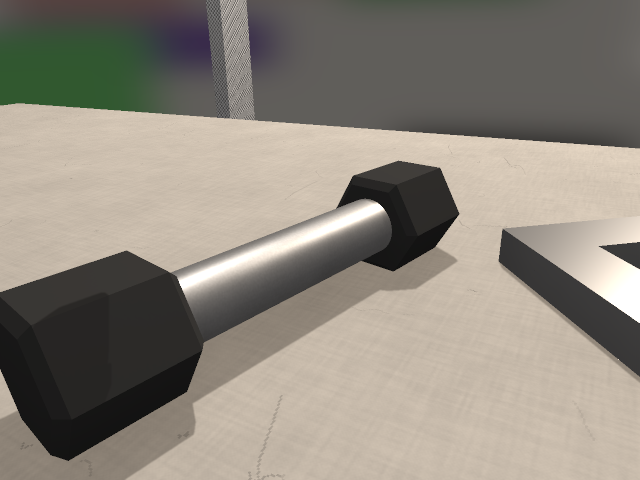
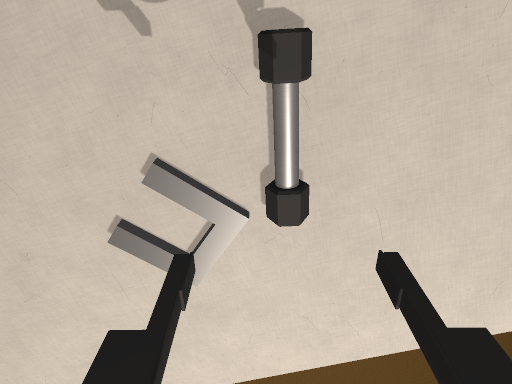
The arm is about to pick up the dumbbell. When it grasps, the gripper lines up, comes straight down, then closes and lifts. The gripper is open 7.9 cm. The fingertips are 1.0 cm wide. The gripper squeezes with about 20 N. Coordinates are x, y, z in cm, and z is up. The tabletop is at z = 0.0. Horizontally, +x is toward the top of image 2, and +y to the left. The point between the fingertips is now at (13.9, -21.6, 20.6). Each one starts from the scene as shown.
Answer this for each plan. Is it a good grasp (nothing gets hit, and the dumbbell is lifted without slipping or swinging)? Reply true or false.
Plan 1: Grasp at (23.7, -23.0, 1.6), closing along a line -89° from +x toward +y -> false
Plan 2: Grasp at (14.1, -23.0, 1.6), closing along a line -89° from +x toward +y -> true
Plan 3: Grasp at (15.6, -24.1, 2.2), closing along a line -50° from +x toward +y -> false
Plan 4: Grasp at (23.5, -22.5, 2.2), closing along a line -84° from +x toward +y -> false
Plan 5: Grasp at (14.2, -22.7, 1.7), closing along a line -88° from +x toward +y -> true
